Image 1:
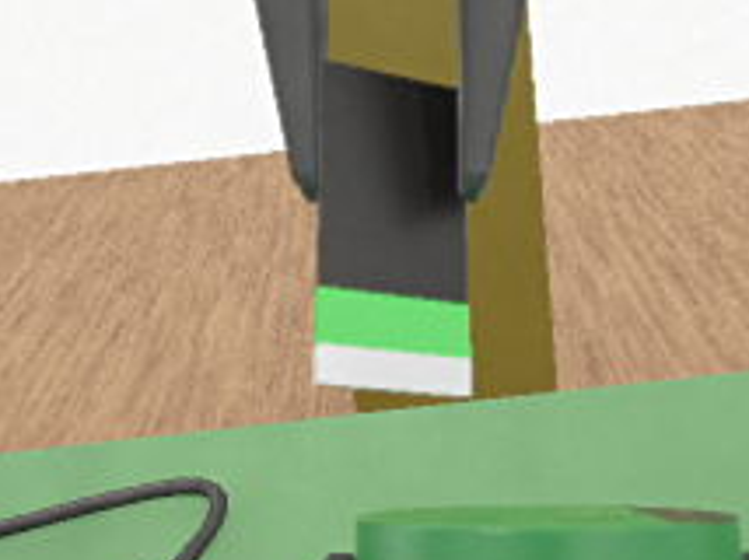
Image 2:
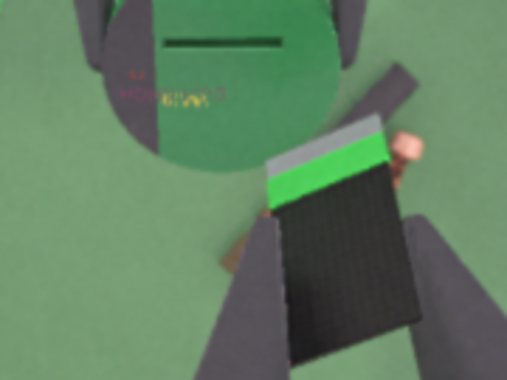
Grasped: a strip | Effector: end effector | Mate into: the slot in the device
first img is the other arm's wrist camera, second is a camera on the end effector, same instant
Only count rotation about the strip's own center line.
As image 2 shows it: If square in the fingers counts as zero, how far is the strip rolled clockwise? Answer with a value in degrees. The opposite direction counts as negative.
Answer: -28
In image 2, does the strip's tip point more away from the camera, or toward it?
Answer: Away
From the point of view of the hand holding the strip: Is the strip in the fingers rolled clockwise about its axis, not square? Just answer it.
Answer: No
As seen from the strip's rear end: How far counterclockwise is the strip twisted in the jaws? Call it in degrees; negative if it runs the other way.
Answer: +28
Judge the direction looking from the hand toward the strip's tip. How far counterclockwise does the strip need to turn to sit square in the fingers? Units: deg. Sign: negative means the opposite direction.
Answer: -28
